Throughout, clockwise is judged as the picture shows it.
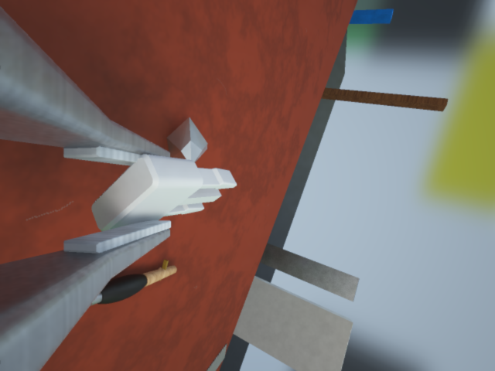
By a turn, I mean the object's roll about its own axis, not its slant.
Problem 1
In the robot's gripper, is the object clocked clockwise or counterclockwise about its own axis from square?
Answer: Counterclockwise
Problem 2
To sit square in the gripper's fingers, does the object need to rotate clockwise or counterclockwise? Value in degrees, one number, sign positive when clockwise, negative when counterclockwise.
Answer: +32
